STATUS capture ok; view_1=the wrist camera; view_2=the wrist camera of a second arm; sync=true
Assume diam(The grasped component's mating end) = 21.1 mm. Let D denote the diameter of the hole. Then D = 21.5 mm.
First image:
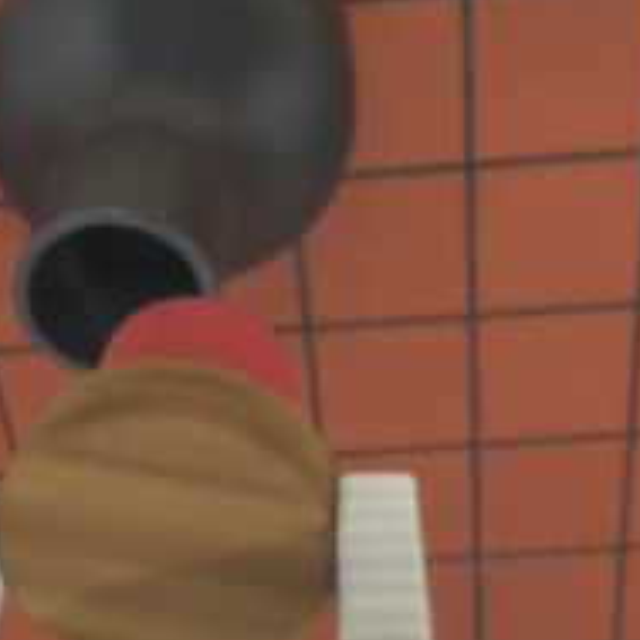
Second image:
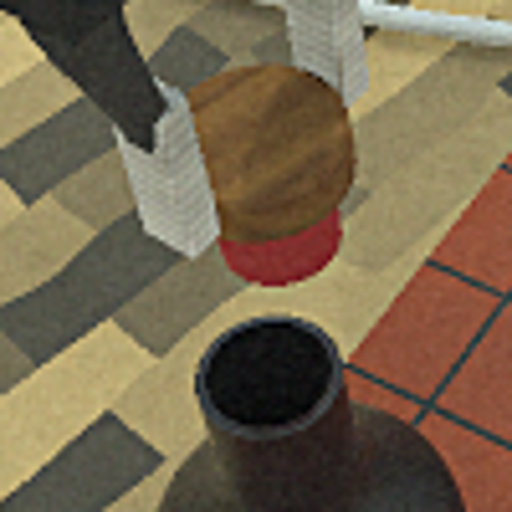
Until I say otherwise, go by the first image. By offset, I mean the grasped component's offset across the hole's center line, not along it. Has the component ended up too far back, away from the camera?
No
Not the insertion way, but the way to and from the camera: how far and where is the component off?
7 mm too close to the camera
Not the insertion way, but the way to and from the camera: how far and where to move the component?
7 mm farther from the camera
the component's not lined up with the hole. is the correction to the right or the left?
to the left
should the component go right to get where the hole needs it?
no
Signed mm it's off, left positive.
-11 mm
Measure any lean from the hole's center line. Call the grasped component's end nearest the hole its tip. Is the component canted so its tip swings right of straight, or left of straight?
Right
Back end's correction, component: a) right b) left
a
